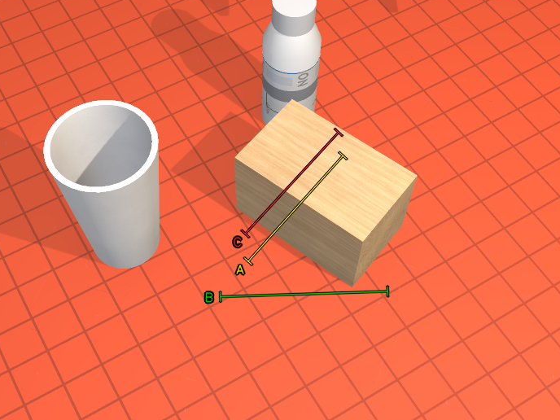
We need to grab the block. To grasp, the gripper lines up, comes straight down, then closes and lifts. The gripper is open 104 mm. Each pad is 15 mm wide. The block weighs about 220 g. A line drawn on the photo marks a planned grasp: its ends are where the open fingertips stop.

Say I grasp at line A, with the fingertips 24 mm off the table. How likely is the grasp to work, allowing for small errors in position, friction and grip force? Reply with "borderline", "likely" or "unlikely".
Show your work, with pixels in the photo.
Open fingertips: (248, 261) and (342, 155)
Way in: clear.
The fingers overlap it by 37 mm from their tips.
Width at the pads: 59 mm
Once gripped, the pads press on it head-on.
Weight: about 220 g
Center of mass: (322, 192), 9 mm horizontally from the middle of where it's gripped
The pads can hold that.
Answer: likely
